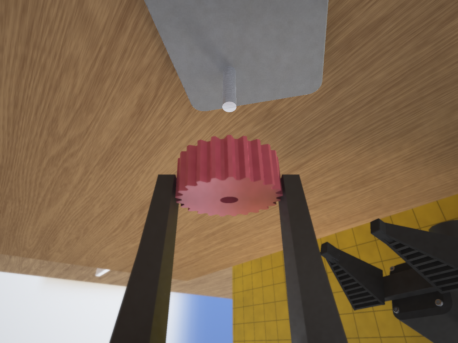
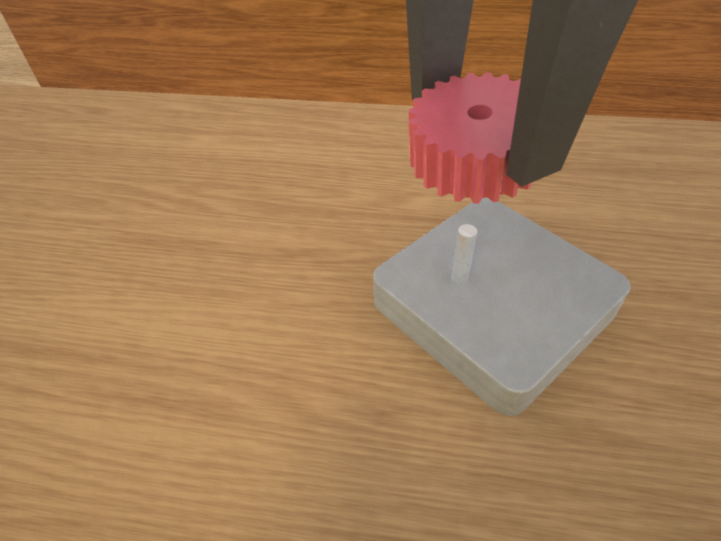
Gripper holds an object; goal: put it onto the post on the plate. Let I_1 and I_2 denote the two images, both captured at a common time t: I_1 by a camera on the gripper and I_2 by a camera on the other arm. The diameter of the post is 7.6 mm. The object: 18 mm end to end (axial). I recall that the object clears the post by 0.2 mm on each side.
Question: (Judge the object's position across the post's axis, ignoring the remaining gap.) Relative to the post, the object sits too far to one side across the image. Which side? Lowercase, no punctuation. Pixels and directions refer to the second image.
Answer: left
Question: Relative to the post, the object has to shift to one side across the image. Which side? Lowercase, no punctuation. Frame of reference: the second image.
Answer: right
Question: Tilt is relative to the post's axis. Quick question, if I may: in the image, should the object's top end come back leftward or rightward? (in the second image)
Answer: It should come back 3° rightward.
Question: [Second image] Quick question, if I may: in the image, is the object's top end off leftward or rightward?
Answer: It is off 3° leftward.
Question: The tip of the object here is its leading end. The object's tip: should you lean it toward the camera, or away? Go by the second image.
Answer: toward
